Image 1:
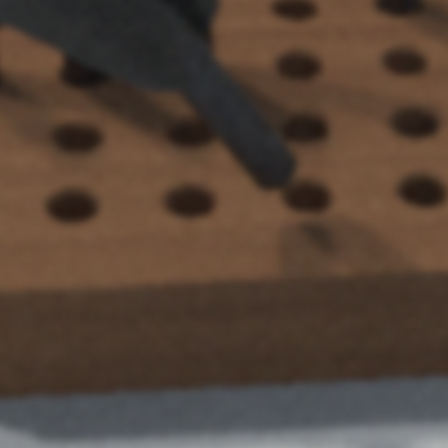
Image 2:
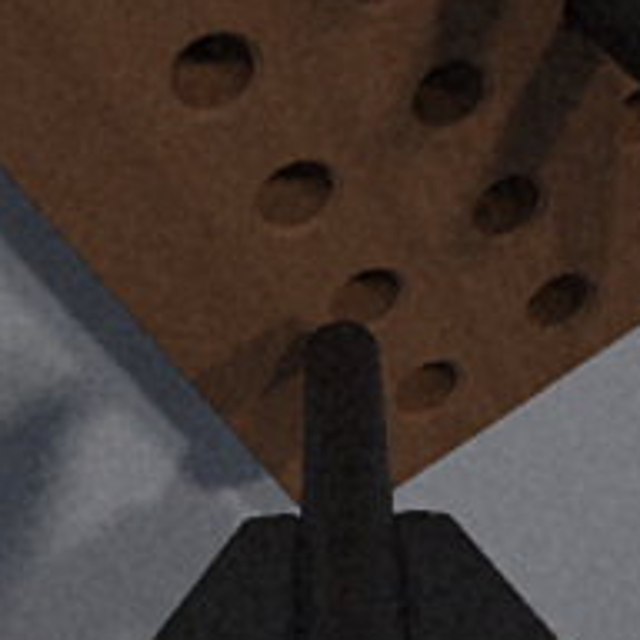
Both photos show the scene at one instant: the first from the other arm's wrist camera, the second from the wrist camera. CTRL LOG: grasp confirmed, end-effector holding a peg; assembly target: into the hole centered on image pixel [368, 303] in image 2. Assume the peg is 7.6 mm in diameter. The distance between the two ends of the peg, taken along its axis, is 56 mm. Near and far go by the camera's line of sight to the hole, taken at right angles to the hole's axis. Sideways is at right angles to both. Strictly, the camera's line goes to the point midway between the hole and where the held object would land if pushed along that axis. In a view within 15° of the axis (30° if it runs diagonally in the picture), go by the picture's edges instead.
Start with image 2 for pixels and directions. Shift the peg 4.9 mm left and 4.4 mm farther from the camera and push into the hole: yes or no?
No. That move goes the wrong way. Swing the peg's back end 11 deg right and 27 deg farther from the camera, pivoting on its tip. Move the peg 4.9 mm right and 4.4 mm farther from the camera. Then guide it straight in.
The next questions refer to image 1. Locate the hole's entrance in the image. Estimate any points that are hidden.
[309, 194]
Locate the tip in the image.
[279, 175]
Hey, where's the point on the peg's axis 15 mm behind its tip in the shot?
[232, 117]
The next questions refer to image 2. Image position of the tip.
[342, 350]
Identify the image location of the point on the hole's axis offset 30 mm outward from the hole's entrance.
[498, 514]
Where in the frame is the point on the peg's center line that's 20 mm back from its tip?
[345, 450]
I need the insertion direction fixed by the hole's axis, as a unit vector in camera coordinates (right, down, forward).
[-0.37, -0.49, 0.79]
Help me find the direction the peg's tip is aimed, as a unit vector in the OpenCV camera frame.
[0.01, -0.22, 0.98]
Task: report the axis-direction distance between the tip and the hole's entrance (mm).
7.6
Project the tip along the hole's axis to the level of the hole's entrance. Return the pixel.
[315, 302]
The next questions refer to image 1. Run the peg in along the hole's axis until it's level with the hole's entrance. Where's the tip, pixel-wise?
[280, 213]
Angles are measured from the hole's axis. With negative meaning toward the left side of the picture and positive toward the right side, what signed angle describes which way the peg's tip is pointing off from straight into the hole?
+27°
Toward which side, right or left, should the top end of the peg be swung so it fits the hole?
right
